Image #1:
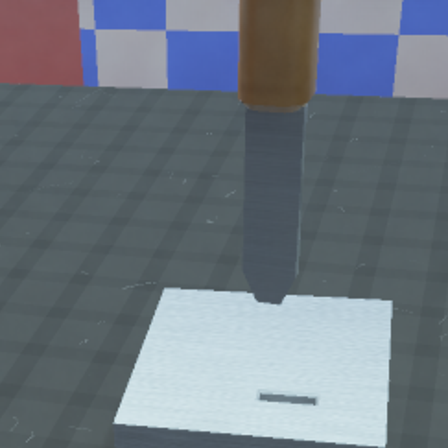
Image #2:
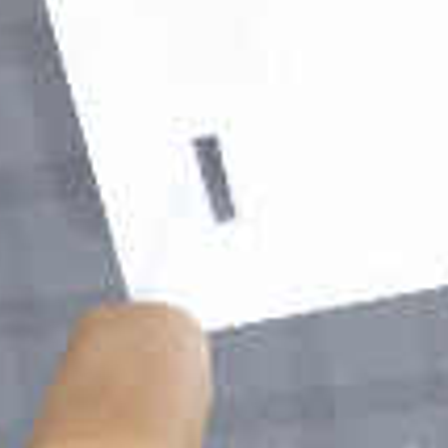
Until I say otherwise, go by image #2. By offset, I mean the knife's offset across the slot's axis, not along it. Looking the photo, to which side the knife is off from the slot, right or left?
Left
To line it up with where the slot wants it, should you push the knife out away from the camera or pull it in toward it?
Push out
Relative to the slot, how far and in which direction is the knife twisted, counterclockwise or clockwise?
It's twisted 9.7° clockwise.
